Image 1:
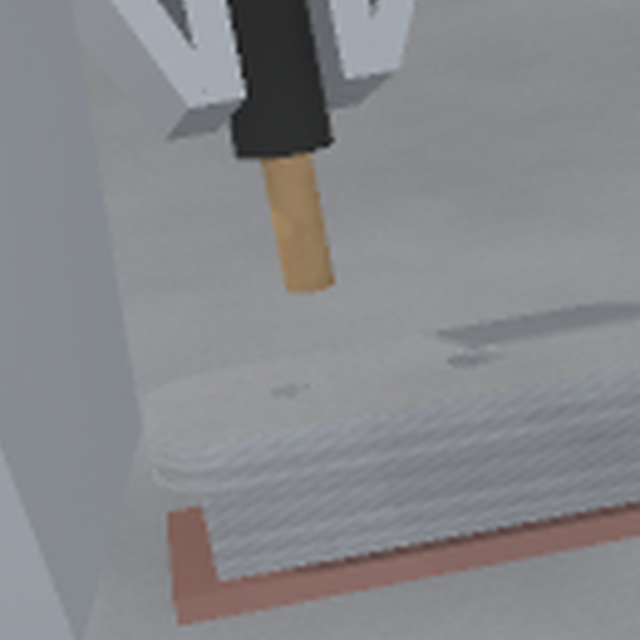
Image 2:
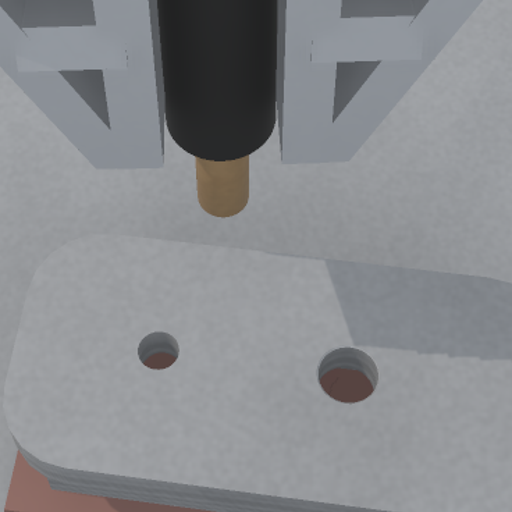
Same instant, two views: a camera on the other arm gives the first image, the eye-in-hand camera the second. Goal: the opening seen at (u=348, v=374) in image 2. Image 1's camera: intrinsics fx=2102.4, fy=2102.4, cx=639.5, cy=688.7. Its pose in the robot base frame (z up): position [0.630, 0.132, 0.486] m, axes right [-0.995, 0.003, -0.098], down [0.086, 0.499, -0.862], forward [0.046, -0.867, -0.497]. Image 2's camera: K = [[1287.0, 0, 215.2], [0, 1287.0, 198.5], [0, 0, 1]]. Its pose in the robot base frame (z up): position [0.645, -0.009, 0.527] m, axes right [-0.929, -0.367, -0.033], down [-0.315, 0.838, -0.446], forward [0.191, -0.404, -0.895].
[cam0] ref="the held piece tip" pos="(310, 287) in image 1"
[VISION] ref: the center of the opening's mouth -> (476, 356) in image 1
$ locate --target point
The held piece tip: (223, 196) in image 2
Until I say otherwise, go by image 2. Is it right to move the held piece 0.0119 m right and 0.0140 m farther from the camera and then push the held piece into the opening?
No. That move goes the wrong way. Shift the held piece 0.0119 m right and 0.0140 m closer to the camera. Then push it straight in.
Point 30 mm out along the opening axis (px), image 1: (422, 8)
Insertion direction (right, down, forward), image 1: [0.12, 0.90, 0.42]
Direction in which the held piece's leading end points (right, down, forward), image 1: [0.12, 0.90, 0.42]
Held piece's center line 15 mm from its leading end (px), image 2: (220, 98)
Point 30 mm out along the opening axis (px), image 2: (378, 194)
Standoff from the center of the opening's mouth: 0.0056 m
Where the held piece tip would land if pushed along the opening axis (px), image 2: (224, 227)
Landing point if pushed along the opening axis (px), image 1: (321, 345)

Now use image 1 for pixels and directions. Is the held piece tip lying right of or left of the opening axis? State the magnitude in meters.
0.0138 m left

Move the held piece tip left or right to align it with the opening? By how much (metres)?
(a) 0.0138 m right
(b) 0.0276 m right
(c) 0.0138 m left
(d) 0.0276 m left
a

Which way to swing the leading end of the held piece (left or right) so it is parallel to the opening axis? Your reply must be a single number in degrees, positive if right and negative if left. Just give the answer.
0
